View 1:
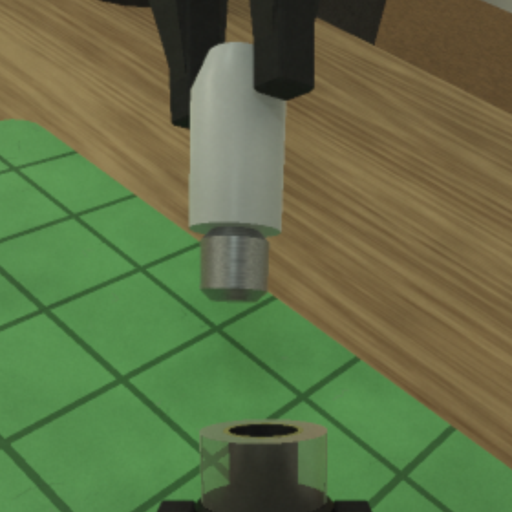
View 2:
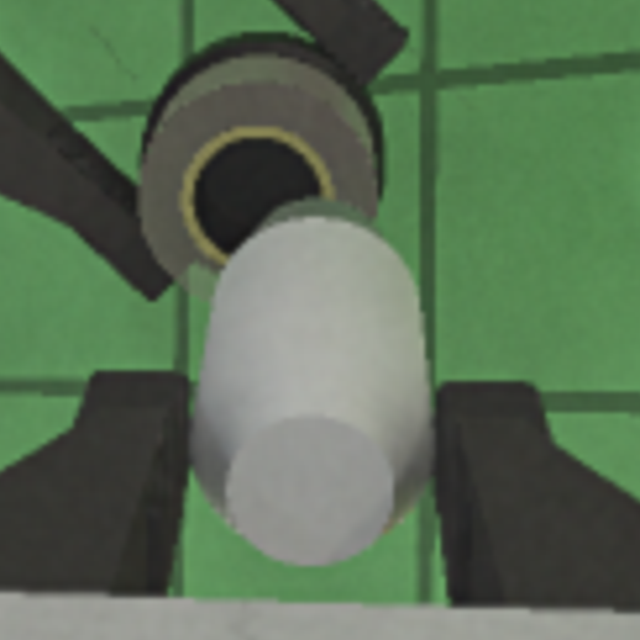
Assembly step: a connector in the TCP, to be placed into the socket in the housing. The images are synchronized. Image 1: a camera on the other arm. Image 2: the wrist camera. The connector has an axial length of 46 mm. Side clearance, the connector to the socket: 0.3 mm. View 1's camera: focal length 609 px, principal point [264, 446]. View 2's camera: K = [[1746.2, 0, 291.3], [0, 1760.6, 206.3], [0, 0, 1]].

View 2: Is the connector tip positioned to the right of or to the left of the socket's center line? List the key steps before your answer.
Leading end at [318, 260], socket at [257, 200]
Gap along the axis ≈ 26.6 mm
Pushed straight in, it lands at [319, 187]
Its miss has a component of 60.8 px to the right
Scale that way ≈ 8.91 px/mm
Offset = 60.8 / 8.91 = 6.8 mm
=> Right

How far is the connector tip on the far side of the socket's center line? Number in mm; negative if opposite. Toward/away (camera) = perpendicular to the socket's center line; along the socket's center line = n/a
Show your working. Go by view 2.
View 2: leading end at [318, 260], socket at [257, 200]
View 1: leading end at [233, 301], socket at [263, 430]
Let g be the gap along the axis, d the offset away from view 2's camera, and s the offset to the right in view 2
s ≈ 6.8 mm
In view 2 it looks 4.8 mm out along the axis: 0.27 g + 0.96 d - 0.06 s = 4.8
In view 1 it looks 26.9 mm out along the axis: 0.98 g + 0.12 d + 0.15 s = 26.9
Solving: g = 26.7 mm, d = -2.1 mm
=> -2.1

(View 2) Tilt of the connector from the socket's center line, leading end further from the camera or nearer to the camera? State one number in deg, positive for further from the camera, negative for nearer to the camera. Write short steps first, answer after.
If it were straight, the connector would be seen about 18° from end-on
It's seen about 21° from end-on
Its tail end leans 21 - 18 = 3° further from the camera, so its leading end points nearer to the camera
=> -3
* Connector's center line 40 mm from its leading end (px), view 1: [238, 92]
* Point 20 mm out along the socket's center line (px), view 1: [262, 333]
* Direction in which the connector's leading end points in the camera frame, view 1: [-0.04, 0.98, 0.18]
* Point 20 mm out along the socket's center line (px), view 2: [249, 254]
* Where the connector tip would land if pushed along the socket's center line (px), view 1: [236, 427]

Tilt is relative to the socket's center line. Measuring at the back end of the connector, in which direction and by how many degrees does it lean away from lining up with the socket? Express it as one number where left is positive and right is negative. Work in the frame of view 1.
-3°

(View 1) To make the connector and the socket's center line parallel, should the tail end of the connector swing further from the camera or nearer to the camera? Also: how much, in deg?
Nearer, 2°

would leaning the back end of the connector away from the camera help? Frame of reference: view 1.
no
